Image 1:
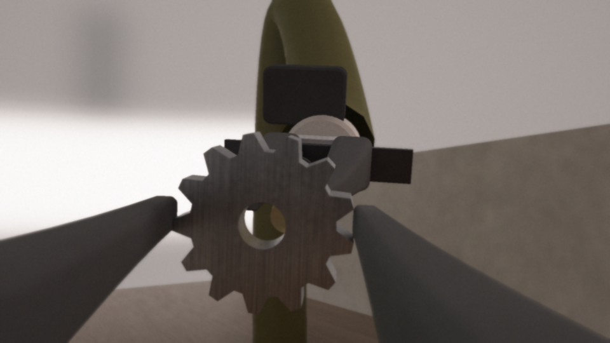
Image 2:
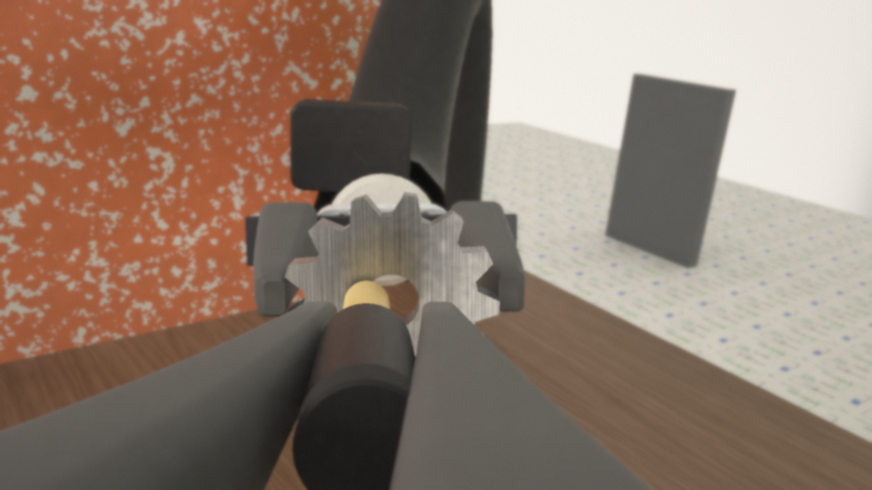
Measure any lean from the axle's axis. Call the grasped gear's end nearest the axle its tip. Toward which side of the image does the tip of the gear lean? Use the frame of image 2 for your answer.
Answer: Left

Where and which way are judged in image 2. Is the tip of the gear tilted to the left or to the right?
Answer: The tip is tilted to the left.

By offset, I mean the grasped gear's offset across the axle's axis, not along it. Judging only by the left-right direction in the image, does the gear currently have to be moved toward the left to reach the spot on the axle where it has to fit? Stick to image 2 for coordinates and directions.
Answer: Yes
